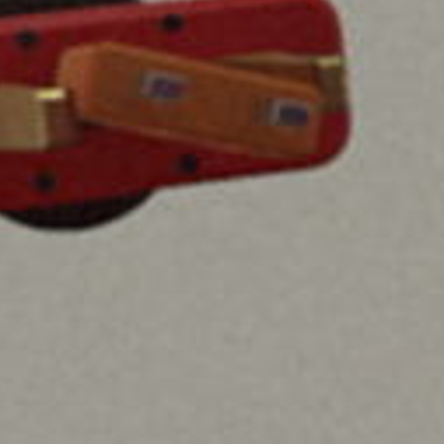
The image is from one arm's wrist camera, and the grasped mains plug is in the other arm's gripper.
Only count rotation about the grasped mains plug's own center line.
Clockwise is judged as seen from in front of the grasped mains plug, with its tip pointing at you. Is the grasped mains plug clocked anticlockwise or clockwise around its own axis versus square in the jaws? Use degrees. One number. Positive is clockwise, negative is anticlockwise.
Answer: 19

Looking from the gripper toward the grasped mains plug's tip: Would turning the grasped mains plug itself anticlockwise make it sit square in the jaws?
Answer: no

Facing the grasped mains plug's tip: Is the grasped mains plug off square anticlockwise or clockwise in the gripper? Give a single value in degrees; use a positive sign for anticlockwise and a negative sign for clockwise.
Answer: -19
